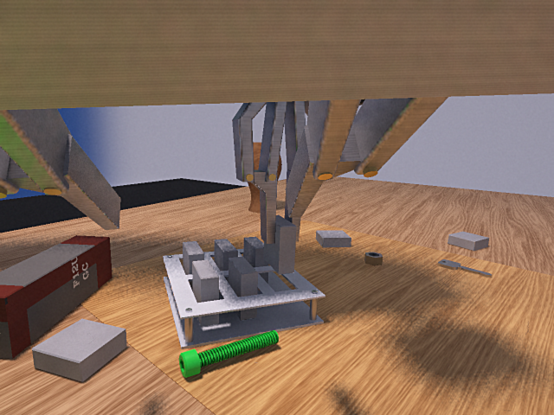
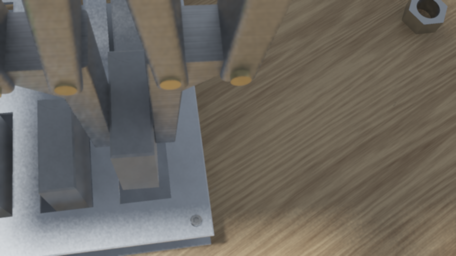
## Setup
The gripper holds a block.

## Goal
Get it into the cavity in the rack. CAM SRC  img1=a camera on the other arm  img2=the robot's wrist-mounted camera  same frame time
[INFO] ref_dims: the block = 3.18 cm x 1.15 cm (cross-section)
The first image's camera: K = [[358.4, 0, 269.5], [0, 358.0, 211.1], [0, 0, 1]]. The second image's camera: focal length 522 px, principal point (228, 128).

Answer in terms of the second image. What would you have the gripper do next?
Twist the block 2° counterclockwise, as seen from its rear end. Then slide it straight in.
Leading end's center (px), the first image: (278, 265)
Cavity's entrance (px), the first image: (276, 279)
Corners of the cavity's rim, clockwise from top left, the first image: (256, 271), (277, 269), (298, 288), (275, 292)
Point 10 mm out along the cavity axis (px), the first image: (277, 266)
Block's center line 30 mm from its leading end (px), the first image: (279, 225)
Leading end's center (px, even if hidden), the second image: (139, 142)
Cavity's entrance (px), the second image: (141, 149)
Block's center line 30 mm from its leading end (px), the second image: (131, 106)
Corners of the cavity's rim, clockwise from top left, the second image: (112, 102), (160, 98), (171, 198), (119, 204)
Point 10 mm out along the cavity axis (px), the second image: (139, 139)
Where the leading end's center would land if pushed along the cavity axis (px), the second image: (141, 153)
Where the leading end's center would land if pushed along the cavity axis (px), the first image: (277, 280)
